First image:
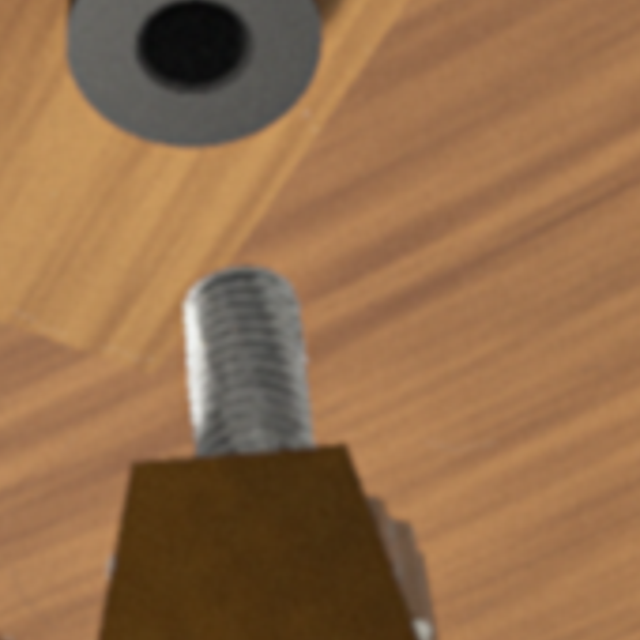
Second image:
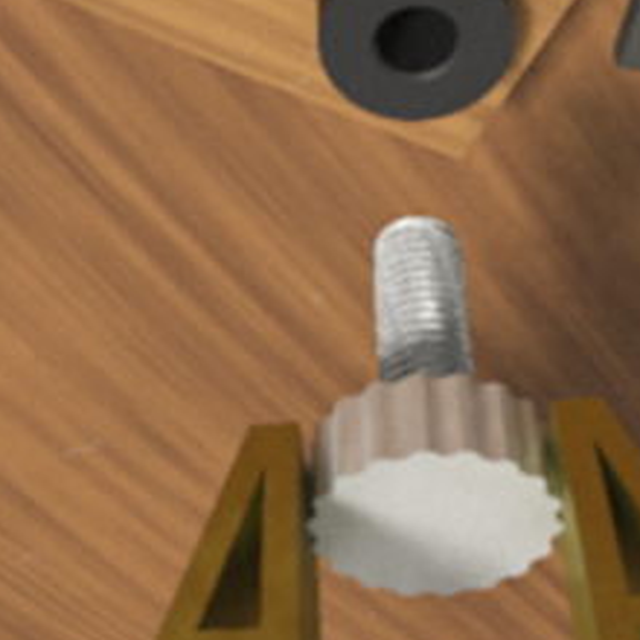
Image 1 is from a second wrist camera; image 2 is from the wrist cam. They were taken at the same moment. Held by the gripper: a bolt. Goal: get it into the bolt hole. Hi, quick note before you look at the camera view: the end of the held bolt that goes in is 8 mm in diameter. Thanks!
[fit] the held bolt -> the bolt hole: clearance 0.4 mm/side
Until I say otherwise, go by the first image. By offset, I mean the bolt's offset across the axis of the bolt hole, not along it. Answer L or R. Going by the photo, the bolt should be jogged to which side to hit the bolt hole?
L

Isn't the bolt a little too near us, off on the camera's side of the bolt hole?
No
